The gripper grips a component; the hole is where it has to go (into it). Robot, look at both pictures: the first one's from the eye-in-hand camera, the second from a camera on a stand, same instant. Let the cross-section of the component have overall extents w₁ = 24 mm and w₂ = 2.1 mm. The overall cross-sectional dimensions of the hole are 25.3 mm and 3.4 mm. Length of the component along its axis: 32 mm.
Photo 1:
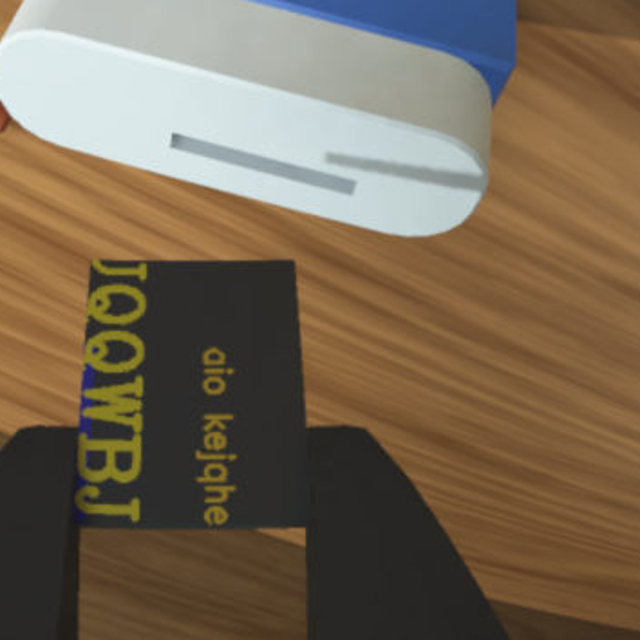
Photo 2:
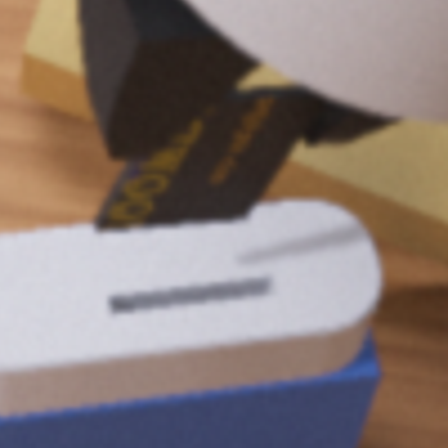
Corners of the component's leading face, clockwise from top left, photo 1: (90, 258), (294, 258), (293, 267), (92, 267)
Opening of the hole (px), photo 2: (192, 295)
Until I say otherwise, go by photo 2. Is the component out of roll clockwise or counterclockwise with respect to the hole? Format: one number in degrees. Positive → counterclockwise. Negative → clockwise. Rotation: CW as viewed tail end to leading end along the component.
6
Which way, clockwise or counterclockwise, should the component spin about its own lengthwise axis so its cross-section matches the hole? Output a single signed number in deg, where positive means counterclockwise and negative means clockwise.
-6
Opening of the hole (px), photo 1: (263, 164)
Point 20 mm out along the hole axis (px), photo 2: (208, 225)
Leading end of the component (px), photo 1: (192, 264)
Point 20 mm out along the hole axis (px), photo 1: (229, 292)
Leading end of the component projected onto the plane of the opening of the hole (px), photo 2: (156, 287)
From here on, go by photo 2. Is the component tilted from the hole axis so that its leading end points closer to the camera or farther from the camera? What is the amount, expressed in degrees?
Closer, 6°
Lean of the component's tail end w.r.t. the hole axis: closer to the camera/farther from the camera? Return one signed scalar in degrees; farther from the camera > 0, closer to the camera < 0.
6
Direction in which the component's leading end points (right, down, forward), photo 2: [-0.29, 0.51, 0.81]
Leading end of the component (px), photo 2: (169, 222)
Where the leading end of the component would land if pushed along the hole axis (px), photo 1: (228, 145)
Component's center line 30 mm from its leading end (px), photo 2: (245, 100)
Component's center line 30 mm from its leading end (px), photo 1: (192, 509)
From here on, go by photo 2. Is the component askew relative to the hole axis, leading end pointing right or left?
Left
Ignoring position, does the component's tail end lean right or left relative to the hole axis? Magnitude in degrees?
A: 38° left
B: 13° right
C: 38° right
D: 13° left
B
